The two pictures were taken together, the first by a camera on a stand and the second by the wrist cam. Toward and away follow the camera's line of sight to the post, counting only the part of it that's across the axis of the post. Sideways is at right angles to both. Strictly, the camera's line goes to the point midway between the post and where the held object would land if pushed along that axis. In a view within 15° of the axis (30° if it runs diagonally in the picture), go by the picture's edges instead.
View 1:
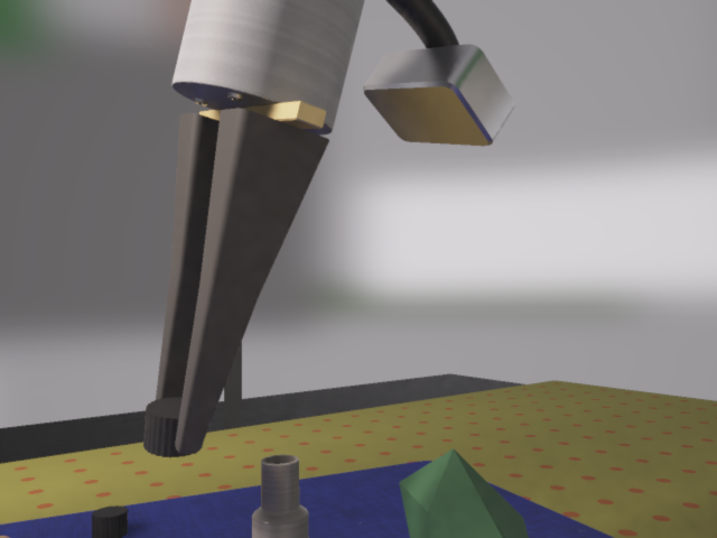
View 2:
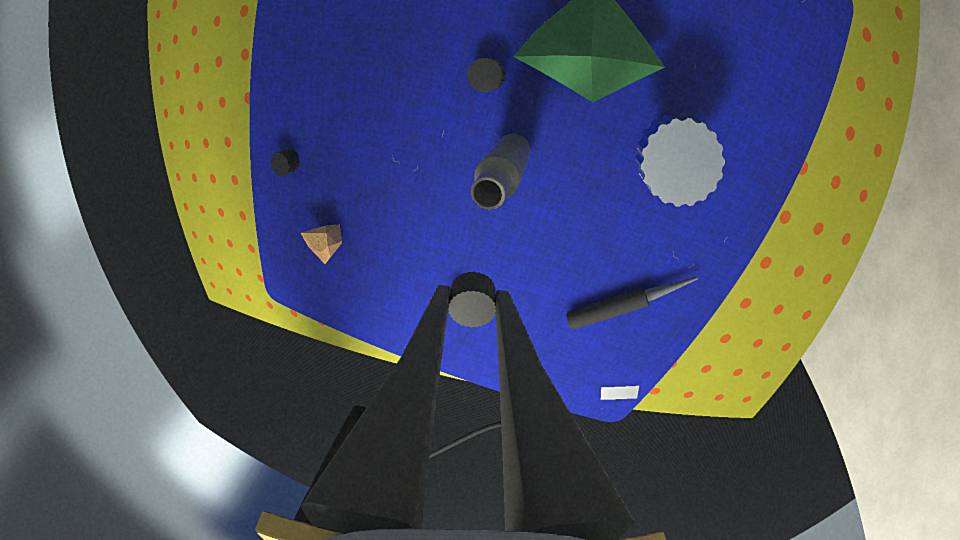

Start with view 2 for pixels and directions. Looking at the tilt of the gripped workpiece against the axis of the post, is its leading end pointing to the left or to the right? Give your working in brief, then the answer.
Leading end at (473, 290)
10 mm back along its center line: (472, 303)
If it were straight, that would be at (467, 302)
The difference has a component of 4.4 px to the right
At about 2.17 px/mm, that's 4.4 / 2.17 = 2.0 mm
Its tail end leans asin(2.0 / 10) = 12° that way, so its leading end points to the left
So: Left
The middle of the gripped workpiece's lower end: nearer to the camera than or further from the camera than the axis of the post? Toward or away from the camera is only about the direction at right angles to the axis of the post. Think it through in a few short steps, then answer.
View 2: leading end at (473, 290), post at (487, 193)
View 1: leading end at (173, 444), post at (280, 459)
Let g be the gap along the axis, d the offset away from view 2's camera, and s the offset to the right in view 2
s ≈ 13.0 mm
In view 2 it looks 43.1 mm out along the axis: 0.4 g + 0.91 d - 0.09 s = 43.1
In view 1 it looks 7.1 mm out along the axis: 0.97 g - 0.05 d - 0.25 s = 7.1
Solving: g = 12.9 mm, d = 43.0 mm
So: Further
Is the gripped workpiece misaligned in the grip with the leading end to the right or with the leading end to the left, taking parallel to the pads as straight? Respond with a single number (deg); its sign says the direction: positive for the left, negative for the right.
0
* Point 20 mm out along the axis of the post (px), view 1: (279, 411)
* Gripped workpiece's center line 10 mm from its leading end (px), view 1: (175, 419)
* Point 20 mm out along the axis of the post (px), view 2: (477, 211)
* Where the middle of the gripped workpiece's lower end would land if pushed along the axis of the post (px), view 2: (479, 275)
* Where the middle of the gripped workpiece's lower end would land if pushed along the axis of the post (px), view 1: (173, 479)
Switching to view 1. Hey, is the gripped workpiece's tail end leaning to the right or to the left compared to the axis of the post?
Right
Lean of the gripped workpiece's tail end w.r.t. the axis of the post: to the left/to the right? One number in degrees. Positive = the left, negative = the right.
-5
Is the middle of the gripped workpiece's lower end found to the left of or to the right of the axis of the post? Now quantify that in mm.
Left, 41.4 mm
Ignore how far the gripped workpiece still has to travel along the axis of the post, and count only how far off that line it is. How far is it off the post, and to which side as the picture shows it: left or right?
41.4 mm to the left
